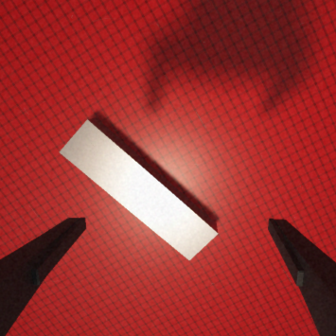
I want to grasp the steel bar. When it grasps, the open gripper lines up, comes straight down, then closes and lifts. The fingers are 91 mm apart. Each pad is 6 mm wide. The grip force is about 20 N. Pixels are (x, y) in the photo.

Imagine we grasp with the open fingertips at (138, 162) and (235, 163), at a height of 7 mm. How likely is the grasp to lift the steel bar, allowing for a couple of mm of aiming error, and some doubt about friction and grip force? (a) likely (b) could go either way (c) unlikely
c
